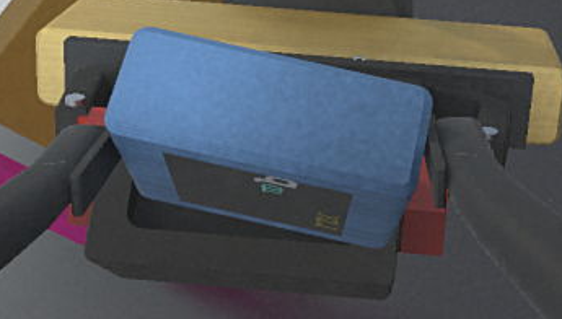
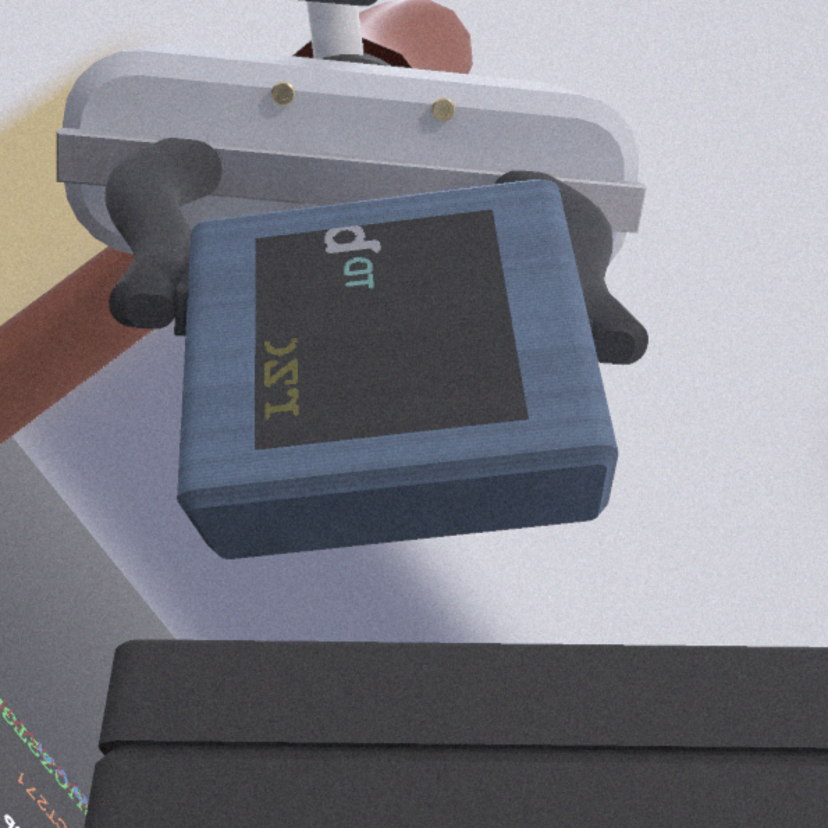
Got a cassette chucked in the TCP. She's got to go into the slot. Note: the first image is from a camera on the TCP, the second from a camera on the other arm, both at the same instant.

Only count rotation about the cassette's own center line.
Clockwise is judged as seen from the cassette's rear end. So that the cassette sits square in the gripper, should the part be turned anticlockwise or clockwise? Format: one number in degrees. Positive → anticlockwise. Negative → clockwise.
13
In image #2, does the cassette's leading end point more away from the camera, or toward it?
toward
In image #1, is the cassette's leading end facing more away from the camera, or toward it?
away
